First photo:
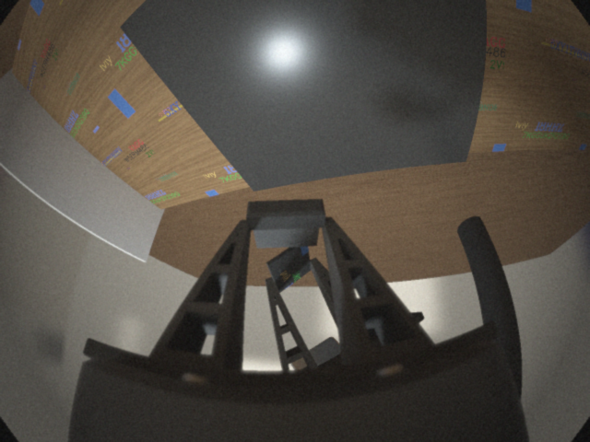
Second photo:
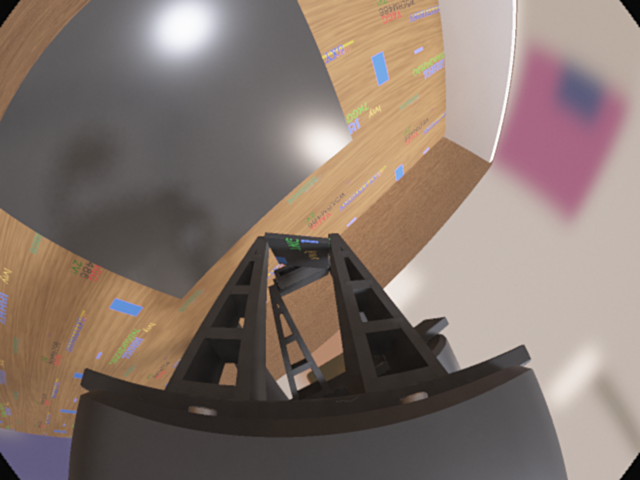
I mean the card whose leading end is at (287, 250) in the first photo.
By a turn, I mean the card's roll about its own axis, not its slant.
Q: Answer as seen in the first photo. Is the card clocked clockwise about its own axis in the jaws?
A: No
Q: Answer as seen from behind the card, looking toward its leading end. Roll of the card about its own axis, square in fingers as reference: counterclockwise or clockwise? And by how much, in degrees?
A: Clockwise, 10°
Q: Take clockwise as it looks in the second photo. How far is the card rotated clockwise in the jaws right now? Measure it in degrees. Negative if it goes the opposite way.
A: 10
